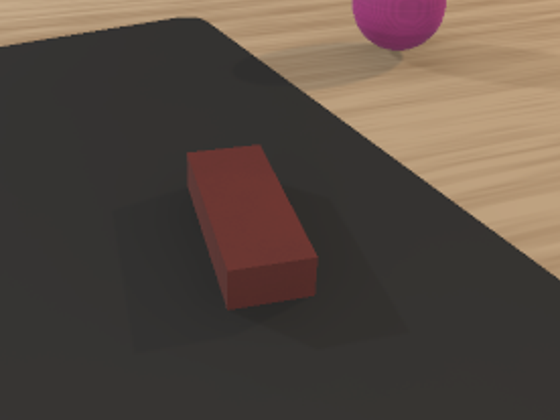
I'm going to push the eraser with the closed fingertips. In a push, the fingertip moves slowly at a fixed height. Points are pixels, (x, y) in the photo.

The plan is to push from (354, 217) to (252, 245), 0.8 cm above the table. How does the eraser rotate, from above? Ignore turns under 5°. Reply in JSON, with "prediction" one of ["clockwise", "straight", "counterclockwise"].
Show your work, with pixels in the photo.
In the photo, it goes mostly left.
The center of mass is at (245, 218). Projected to the push's height, it's at (245, 212).
The push's line passes below the center of mass.
Pushing left, below the center of mass, turns it clockwise.
Answer: {"prediction": "clockwise"}
